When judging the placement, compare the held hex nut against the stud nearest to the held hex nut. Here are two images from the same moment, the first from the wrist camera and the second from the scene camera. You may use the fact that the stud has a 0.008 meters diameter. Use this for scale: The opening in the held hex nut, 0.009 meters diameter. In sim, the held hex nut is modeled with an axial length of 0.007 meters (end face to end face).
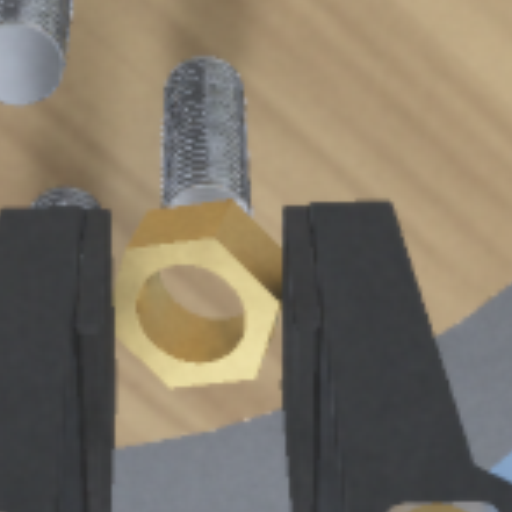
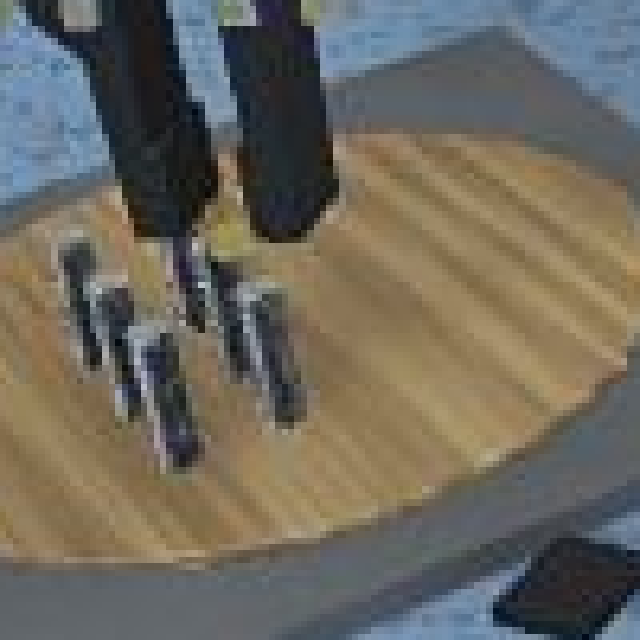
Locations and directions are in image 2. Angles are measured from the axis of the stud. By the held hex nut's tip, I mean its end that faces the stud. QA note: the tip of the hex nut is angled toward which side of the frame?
Right
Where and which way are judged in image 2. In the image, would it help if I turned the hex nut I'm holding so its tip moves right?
No
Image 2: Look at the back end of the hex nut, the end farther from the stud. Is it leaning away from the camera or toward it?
Away
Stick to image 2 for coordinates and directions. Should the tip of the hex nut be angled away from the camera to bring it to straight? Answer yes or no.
yes
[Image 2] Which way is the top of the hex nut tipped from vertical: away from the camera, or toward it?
away
